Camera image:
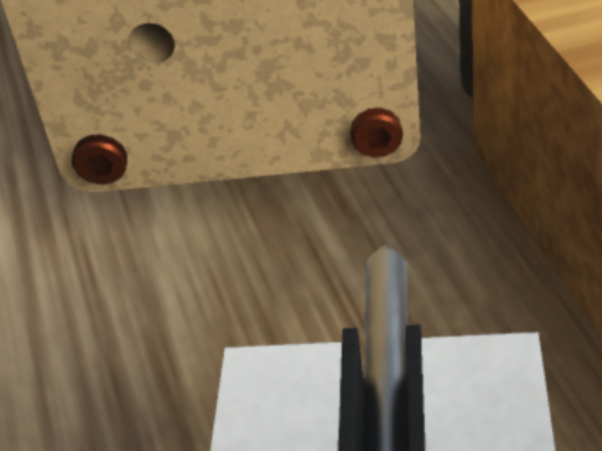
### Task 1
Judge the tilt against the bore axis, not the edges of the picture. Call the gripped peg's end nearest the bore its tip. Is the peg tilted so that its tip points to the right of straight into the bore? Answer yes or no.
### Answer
yes

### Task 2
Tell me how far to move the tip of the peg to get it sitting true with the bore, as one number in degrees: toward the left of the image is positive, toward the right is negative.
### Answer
5°

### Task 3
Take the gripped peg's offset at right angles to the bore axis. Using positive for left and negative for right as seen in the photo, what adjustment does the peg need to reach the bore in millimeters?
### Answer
+25.0 mm

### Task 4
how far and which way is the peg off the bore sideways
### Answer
25.0 mm right

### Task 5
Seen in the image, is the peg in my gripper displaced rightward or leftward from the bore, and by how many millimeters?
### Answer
Rightward, 25.0 mm

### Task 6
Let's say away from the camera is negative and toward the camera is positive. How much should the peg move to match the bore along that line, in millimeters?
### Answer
+5.2 mm

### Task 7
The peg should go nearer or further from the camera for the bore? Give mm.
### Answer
Nearer, 5.2 mm.
